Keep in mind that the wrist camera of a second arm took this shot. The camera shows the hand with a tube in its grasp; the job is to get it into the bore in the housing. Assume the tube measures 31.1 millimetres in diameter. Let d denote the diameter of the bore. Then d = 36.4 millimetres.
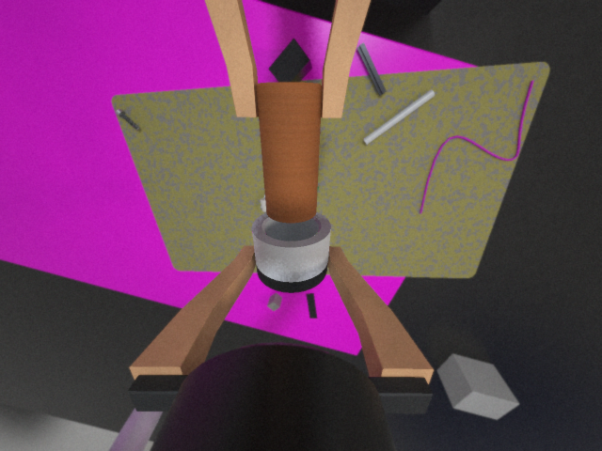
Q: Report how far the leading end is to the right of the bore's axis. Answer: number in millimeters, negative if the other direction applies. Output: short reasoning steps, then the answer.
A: Leading end at (291, 210), bore at (291, 224)
Gap along the axis ≈ 11.8 mm
Pushed straight in, it lands at (291, 227)
Its miss has a component of 0.2 px to the right
Scale that way ≈ 1.53 px/mm
Offset = 0.2 / 1.53 = 0.1 mm
Answer: 0.1
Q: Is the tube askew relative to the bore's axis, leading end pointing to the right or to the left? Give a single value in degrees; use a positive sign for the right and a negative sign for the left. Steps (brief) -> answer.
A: Leading end at (291, 210)
50 mm back along its center line: (290, 122)
If it were straight, that would be at (290, 122)
The difference has a component of 0.4 px to the left
At about 1.97 px/mm, that's 0.4 / 1.97 = 0.2 mm
Its rear end leans asin(0.2 / 50) = 0° that way
Answer: 0
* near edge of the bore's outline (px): (291, 239)
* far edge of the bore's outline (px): (291, 212)
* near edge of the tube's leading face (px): (291, 223)
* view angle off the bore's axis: 60°
